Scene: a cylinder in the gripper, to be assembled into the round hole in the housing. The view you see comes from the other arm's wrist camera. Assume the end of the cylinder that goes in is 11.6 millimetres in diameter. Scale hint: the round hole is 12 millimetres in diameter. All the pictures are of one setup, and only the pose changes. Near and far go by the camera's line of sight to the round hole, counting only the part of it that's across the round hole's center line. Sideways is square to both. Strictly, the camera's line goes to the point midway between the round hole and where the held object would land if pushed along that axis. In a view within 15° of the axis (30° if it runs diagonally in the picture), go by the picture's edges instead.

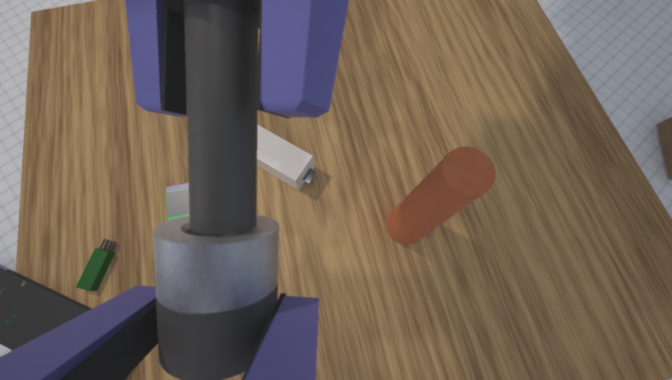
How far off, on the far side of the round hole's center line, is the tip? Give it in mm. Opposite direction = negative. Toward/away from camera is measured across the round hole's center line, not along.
-2

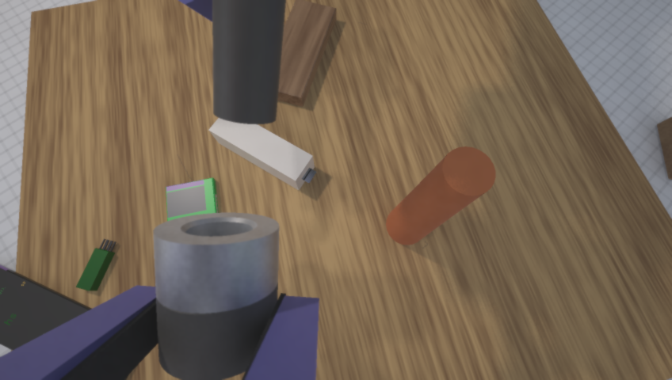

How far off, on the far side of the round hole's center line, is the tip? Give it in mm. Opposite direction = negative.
+3
